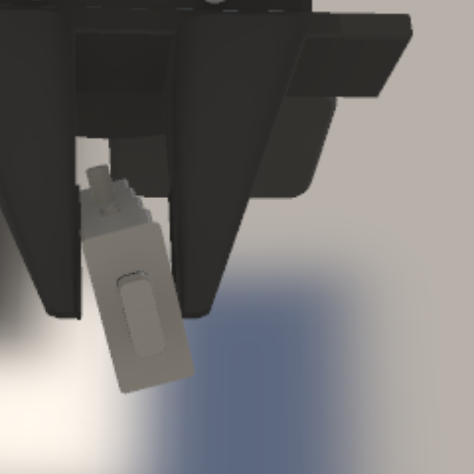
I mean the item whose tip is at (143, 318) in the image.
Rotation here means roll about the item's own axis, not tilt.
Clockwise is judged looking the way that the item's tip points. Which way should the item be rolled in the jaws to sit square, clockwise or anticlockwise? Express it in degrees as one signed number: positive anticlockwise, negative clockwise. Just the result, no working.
15

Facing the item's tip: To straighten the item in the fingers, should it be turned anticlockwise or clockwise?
clockwise
